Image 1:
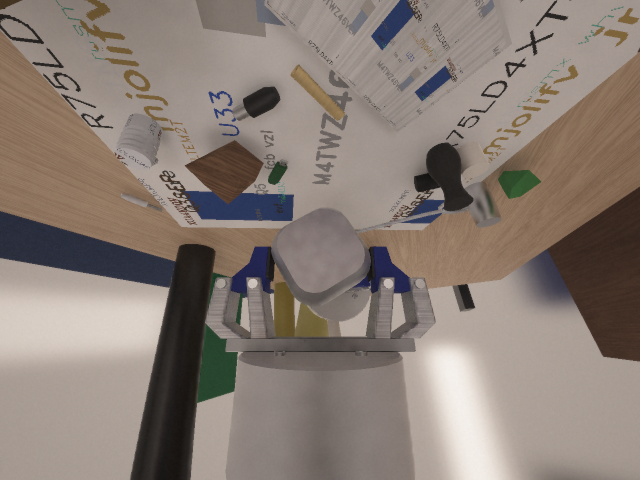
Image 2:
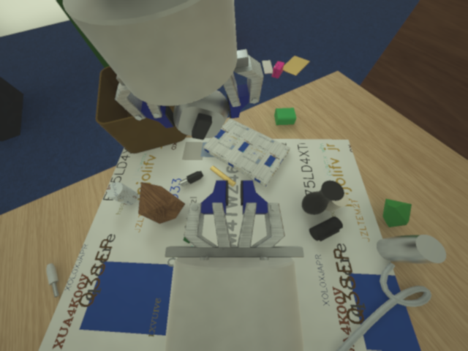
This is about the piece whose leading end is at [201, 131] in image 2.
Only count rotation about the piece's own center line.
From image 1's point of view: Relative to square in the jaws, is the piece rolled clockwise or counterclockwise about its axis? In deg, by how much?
Counterclockwise, 31 degrees

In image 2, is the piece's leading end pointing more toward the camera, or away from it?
Toward
